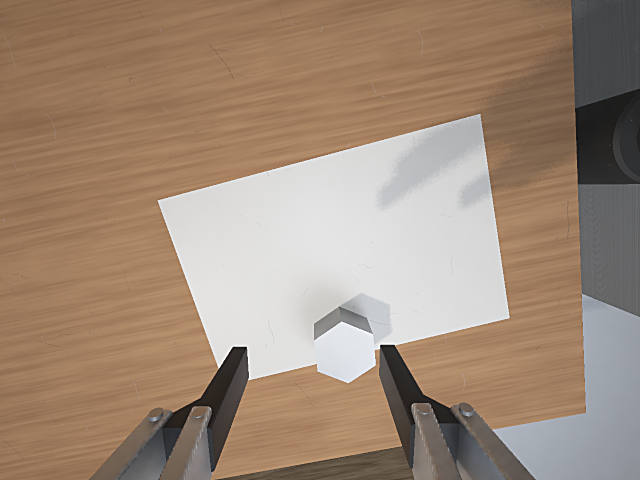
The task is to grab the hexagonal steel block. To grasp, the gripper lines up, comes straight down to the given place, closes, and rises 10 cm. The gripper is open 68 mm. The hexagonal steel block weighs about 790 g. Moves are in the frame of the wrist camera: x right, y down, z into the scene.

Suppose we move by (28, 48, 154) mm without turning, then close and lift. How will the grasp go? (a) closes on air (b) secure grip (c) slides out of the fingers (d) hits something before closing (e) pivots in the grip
b

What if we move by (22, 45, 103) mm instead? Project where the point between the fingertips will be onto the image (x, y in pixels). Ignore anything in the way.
(341, 362)

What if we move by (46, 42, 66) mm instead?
(376, 378)

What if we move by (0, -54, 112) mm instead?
(316, 250)

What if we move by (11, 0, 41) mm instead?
(331, 334)

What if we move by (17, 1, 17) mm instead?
(344, 350)

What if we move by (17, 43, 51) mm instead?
(340, 392)

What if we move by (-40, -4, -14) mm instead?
(228, 366)

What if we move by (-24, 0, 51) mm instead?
(280, 329)
